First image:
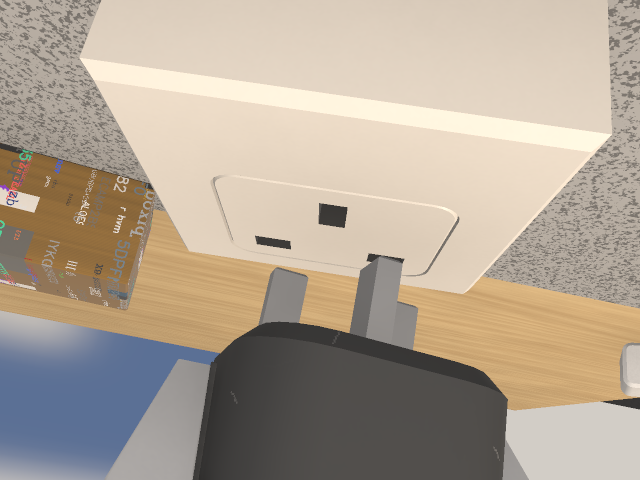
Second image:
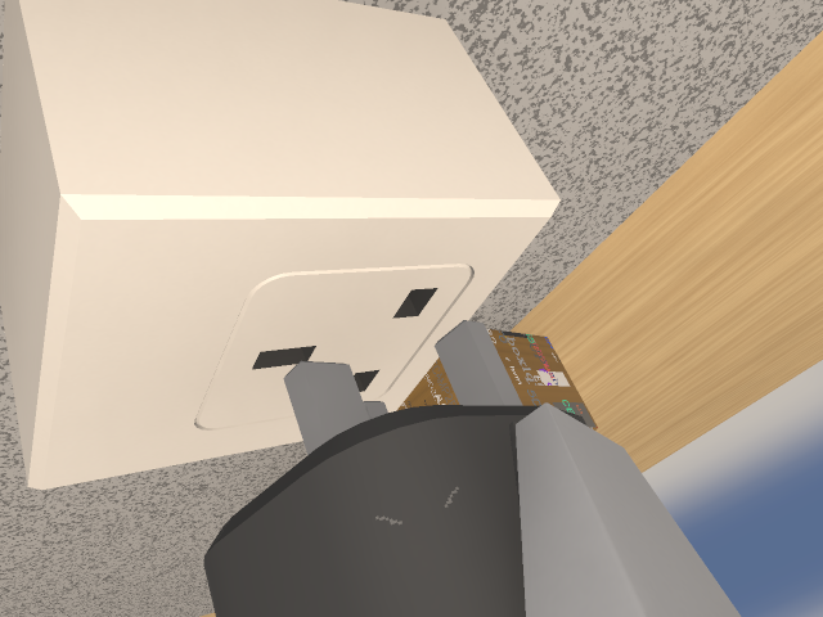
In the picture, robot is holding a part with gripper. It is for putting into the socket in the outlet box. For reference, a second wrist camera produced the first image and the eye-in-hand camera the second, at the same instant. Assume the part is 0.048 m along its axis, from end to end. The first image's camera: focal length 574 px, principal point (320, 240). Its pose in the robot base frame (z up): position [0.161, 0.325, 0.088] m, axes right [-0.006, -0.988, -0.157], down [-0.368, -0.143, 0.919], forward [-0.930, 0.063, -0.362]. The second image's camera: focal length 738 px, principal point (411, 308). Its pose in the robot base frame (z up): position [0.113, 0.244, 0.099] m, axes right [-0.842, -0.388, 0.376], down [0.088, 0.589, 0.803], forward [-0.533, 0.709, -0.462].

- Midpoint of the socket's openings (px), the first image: (330, 232)
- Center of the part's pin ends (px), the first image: (364, 276)
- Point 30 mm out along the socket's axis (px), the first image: (302, 404)
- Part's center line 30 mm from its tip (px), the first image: (332, 459)
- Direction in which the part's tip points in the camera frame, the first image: [0.19, -0.91, 0.37]
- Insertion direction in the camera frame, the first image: [0.16, -0.92, 0.36]
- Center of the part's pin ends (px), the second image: (358, 370)
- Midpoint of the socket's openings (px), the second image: (331, 352)
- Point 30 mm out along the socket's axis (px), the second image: (406, 544)
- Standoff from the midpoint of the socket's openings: 7.4 mm
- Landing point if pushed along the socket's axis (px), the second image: (340, 325)
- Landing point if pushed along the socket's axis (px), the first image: (369, 236)
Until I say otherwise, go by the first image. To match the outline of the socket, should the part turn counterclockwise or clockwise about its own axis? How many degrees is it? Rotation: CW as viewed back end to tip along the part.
Counterclockwise, 16°
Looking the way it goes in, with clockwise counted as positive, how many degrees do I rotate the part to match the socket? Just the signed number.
-16
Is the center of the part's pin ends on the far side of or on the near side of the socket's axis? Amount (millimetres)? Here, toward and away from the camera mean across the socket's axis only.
Near side, 1.0 mm
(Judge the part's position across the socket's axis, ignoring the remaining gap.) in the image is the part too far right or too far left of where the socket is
too far right
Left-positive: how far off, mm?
-6.9 mm
